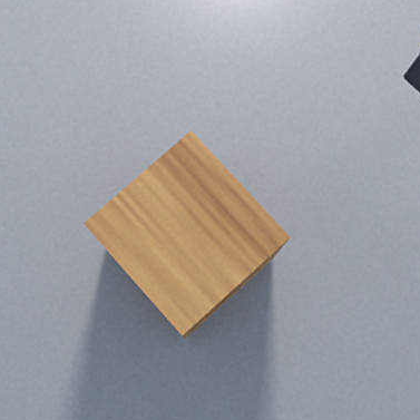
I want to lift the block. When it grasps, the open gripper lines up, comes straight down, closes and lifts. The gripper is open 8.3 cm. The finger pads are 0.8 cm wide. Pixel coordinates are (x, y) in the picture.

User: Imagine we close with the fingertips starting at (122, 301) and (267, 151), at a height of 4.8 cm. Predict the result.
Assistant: It's held firmly, and lifts cleanly.
